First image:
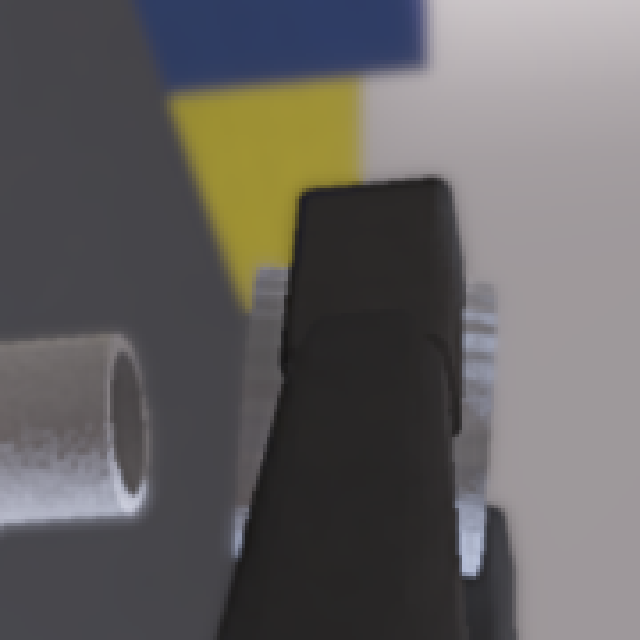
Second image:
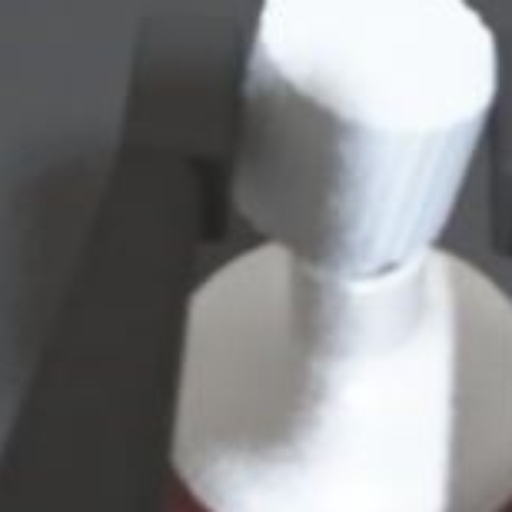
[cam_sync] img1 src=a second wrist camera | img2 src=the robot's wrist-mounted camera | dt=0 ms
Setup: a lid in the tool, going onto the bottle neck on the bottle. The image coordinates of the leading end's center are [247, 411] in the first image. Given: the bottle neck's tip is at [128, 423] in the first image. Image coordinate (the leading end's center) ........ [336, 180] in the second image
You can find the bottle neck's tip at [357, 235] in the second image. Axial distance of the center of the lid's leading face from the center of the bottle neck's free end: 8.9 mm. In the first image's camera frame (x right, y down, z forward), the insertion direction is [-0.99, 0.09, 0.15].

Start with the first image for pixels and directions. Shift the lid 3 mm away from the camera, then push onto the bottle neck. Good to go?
Not yet. Swing the lid's rear end 9 degrees up in the image and 8 degrees towards the camera, pivoting on its leading end. Then make that move, and guide it straight on.
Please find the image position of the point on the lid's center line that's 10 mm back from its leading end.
[395, 421]
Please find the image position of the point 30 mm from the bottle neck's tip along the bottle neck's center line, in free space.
[561, 387]
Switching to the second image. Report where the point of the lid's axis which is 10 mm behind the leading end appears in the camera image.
[363, 96]
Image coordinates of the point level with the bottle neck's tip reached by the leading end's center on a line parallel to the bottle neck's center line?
[334, 251]
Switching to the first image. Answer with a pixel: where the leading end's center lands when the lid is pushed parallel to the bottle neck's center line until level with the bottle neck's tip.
[118, 421]
